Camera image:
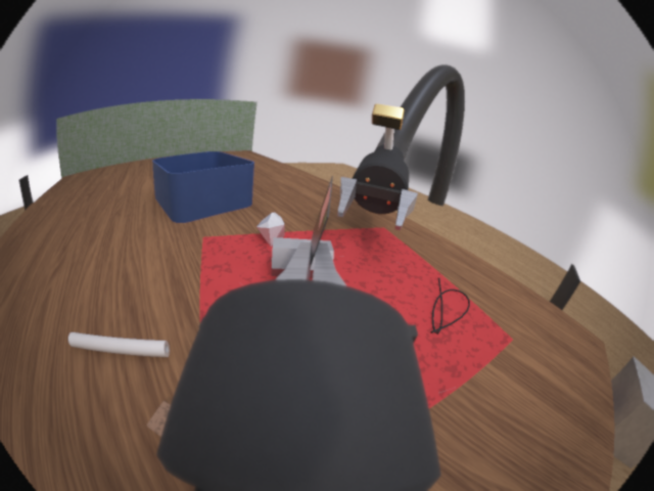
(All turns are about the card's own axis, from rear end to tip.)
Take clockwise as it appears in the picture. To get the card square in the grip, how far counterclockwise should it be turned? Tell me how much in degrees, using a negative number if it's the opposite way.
17
